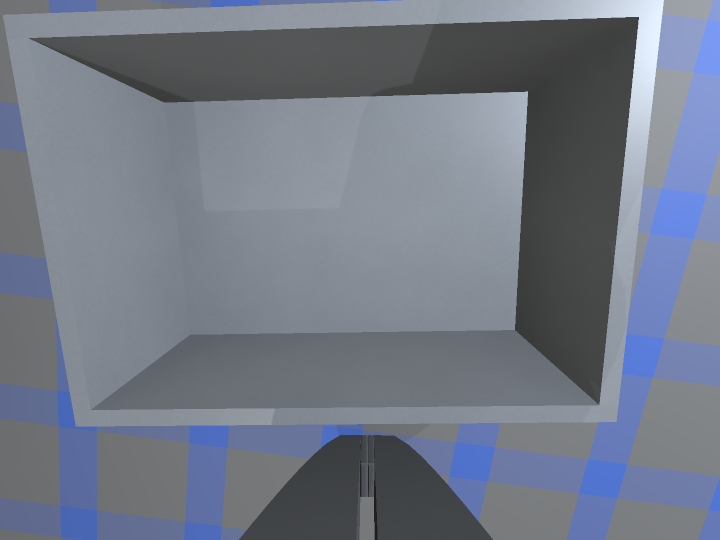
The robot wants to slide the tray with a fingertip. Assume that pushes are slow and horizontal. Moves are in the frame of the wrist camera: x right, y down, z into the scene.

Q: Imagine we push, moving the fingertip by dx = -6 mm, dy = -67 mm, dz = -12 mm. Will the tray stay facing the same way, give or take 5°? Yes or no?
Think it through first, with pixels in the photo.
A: The push goes from [367, 449] to [350, 261].
In the photo, it goes mostly up.
The center of mass is at [344, 224]. Projected to the push's height, it's at [347, 221].
The push's line passes through the center of mass.
Pushing up, through the center of mass, slides it with almost no turn.
Answer: Yes
